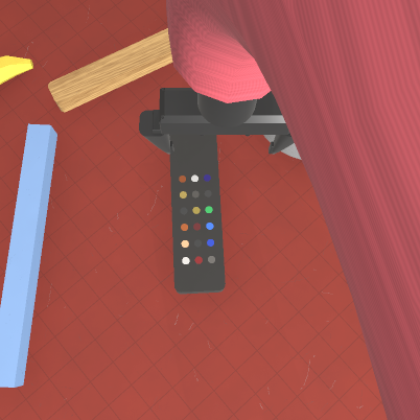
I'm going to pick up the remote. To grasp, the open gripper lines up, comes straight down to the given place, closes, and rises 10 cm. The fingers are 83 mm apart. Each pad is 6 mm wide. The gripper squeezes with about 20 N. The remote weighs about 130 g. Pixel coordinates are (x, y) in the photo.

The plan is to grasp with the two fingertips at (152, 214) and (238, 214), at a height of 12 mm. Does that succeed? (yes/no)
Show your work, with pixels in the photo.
Way in: clear.
The fingers overlap it by 7 mm from their tips.
Width at the pads: 46 mm
Once gripped, the pads press on it head-on.
Weight: about 130 g
Center of mass: (195, 201), 14 mm horizontally from the middle of where it's gripped
The pads can hold that.
Answer: yes
